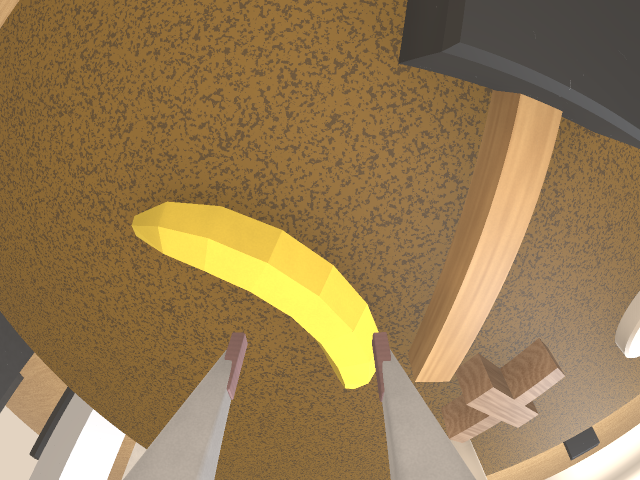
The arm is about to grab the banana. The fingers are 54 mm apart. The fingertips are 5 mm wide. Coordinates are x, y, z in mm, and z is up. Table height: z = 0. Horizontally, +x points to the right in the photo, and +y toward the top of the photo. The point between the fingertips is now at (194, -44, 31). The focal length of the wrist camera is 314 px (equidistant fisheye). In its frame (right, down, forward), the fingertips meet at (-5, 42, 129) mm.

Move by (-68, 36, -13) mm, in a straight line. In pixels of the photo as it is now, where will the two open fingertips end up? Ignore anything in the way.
(109, 248) and (208, 247)

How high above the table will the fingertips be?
18 mm

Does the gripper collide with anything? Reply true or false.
true

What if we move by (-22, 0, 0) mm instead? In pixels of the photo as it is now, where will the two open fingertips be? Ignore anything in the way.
(199, 334) and (320, 338)

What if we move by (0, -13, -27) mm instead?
(260, 319) and (363, 319)

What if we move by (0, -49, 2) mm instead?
(260, 401) and (362, 402)
